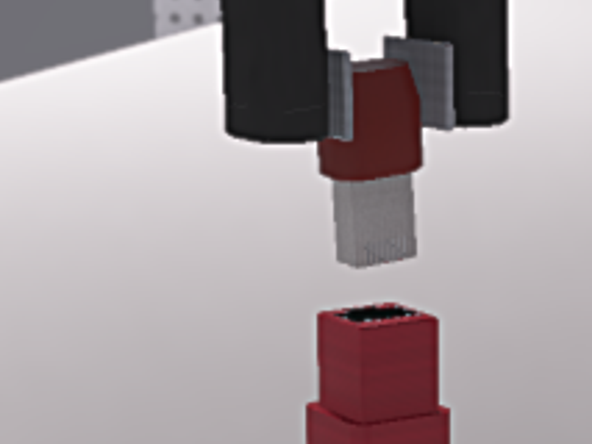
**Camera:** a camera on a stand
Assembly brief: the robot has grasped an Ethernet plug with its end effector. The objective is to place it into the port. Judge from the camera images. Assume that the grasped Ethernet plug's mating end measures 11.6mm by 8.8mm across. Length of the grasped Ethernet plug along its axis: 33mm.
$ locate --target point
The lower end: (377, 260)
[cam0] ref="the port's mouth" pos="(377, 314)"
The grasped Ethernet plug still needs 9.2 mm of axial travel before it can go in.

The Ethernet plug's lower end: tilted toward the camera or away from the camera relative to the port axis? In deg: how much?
Away, 2°

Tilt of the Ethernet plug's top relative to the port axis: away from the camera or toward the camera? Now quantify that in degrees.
Toward, 2°

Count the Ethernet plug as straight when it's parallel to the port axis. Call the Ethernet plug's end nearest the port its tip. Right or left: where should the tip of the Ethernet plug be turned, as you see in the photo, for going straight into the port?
left

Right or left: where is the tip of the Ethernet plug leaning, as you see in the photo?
right

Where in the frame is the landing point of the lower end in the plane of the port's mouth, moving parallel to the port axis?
(377, 314)
